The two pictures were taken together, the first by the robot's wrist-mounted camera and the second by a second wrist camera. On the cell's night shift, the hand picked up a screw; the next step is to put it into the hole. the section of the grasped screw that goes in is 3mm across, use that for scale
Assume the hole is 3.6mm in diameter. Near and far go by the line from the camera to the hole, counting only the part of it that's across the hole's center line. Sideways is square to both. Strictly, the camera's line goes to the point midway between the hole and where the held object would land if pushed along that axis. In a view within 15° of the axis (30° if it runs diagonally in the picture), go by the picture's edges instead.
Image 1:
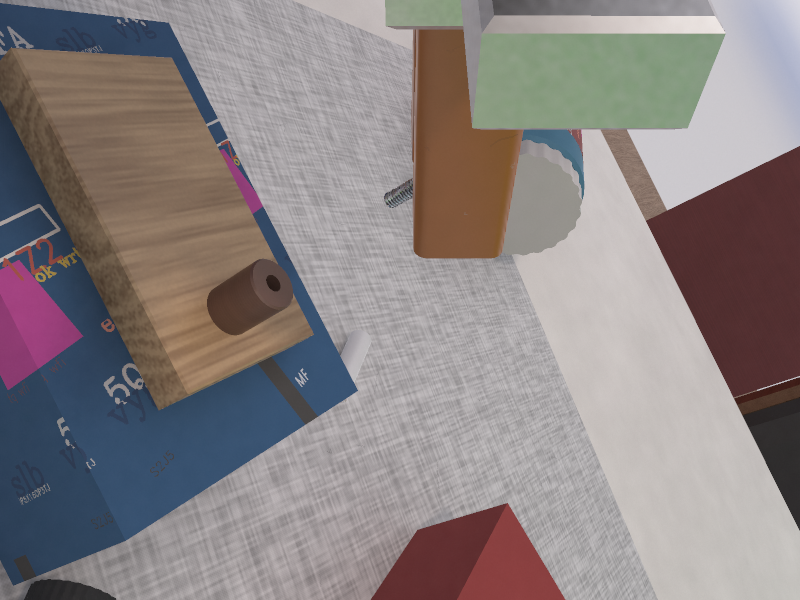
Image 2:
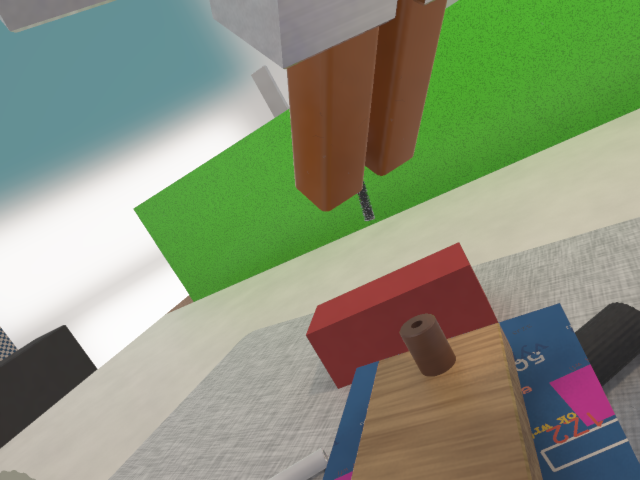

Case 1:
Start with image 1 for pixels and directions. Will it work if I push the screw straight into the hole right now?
Not yet. Swing the screw's rear end 2° up in the image and 12° away from the camera, pivoting on its tip. Shift the screw 2 mm down in the image and 3 mm away from the camera. Then slide it straight in.

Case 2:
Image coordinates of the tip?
(390,200)

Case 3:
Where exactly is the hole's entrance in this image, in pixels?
(273,283)

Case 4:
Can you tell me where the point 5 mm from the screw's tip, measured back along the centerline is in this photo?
(410,189)

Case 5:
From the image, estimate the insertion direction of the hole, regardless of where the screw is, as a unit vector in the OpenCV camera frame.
[-0.75, 0.39, 0.53]

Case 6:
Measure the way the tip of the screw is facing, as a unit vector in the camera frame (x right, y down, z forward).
[-0.67, 0.27, 0.69]

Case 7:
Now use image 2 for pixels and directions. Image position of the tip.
(369,219)

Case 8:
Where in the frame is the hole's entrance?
(416,324)

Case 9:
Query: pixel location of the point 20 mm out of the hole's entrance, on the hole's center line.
(384,264)

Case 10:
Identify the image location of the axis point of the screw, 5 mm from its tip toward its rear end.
(364,201)

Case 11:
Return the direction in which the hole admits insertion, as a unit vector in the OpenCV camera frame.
[0.48, 0.85, 0.19]

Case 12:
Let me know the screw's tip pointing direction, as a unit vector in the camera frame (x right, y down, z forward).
[0.29, 0.94, 0.20]

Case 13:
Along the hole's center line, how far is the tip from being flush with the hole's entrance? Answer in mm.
33 mm

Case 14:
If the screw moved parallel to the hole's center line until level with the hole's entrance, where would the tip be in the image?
(425,323)

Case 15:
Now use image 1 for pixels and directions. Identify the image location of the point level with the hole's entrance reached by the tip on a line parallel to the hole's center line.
(261,281)
